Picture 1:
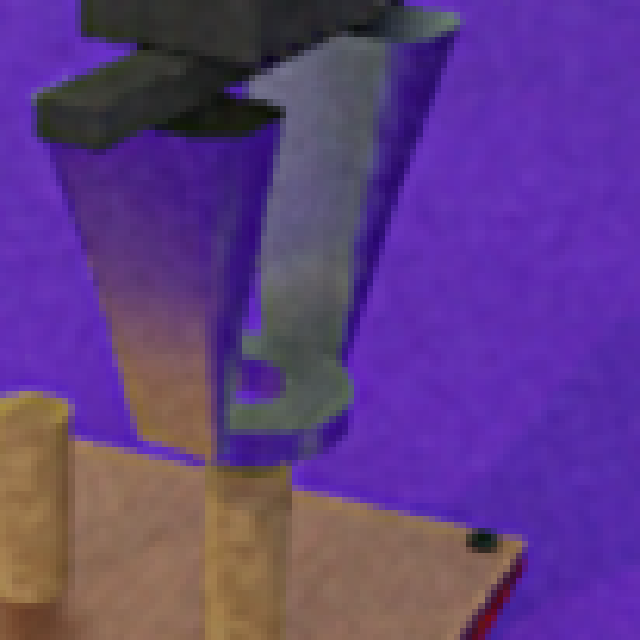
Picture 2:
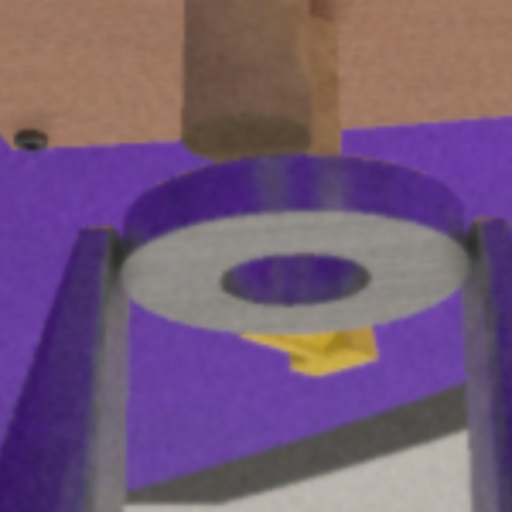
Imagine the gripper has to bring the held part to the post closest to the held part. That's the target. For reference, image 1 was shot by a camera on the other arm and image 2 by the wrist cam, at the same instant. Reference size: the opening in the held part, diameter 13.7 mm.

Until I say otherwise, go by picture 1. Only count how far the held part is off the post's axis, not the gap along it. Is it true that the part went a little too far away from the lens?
No
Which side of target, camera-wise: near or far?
Near.
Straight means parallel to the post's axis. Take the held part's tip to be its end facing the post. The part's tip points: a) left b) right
a
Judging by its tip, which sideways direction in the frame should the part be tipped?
Right
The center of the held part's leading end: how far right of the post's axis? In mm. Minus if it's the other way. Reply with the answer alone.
-2
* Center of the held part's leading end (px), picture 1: x=238, y=412
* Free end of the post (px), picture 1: x=249, y=457
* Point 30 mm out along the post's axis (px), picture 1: x=256, y=264
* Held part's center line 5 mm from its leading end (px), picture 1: x=241, y=381
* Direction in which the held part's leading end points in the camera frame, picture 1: [-0.04, 0.87, 0.49]
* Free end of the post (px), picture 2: x=246, y=140
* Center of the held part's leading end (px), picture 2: x=293, y=227
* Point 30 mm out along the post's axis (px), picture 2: x=247, y=454
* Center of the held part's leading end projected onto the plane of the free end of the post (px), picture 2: x=291, y=137
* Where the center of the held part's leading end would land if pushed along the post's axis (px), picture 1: x=236, y=469
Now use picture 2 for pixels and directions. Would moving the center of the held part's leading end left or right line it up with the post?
Left
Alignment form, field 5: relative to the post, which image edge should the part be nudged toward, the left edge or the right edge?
Left edge
